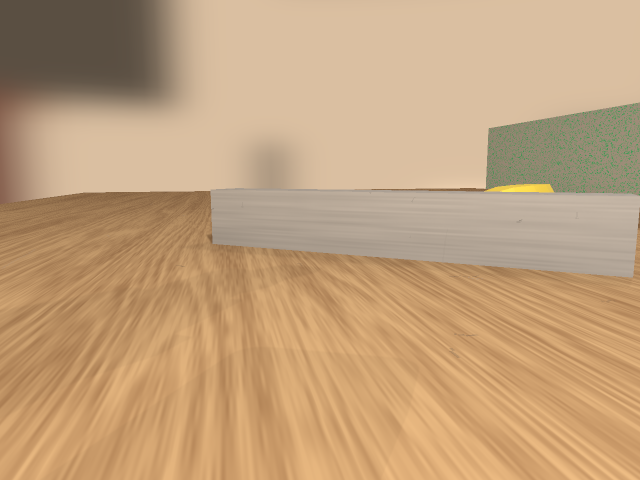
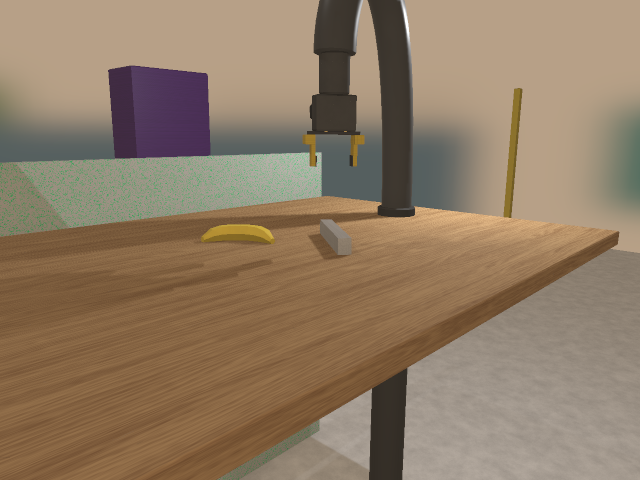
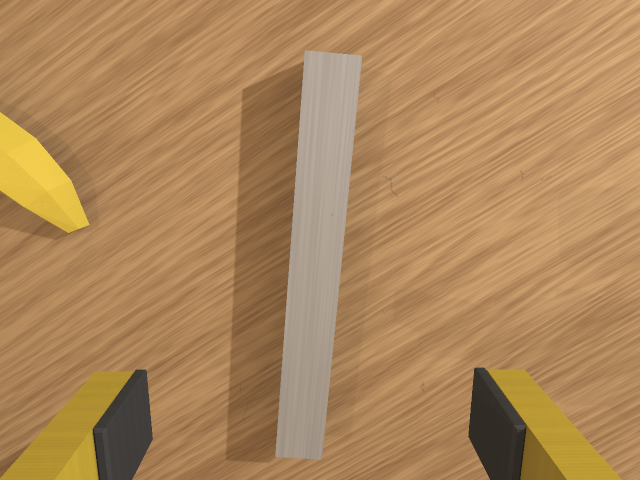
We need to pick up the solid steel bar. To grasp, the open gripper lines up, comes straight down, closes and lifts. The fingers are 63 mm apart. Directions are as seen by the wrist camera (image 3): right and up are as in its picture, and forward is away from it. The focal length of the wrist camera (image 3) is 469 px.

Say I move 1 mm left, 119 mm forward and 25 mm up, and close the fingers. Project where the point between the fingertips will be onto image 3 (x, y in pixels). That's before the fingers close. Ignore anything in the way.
[314, 256]

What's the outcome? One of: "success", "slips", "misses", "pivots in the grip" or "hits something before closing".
success
